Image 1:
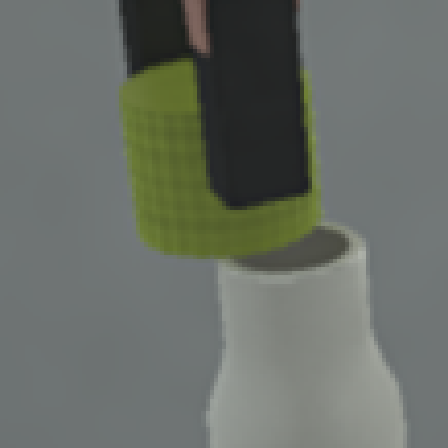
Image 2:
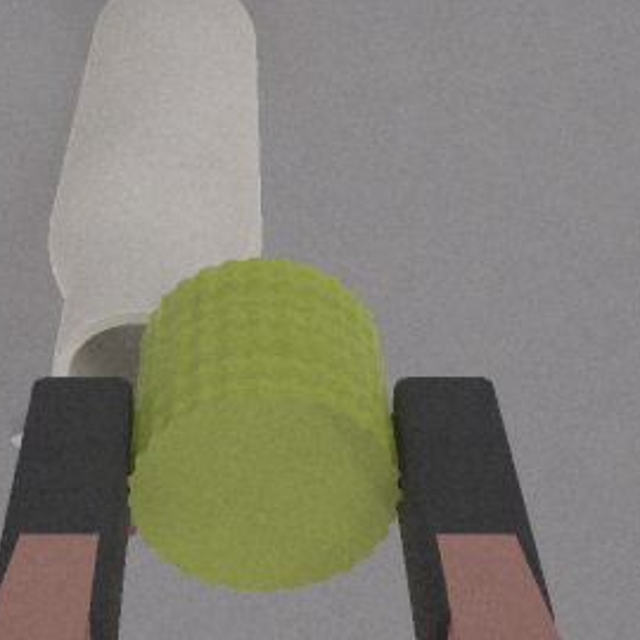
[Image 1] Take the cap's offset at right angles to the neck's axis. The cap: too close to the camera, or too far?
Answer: Too far
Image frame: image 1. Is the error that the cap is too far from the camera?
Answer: Yes
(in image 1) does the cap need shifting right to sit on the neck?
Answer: yes
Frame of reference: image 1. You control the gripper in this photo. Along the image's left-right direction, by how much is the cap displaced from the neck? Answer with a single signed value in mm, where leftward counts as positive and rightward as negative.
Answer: +8.2 mm
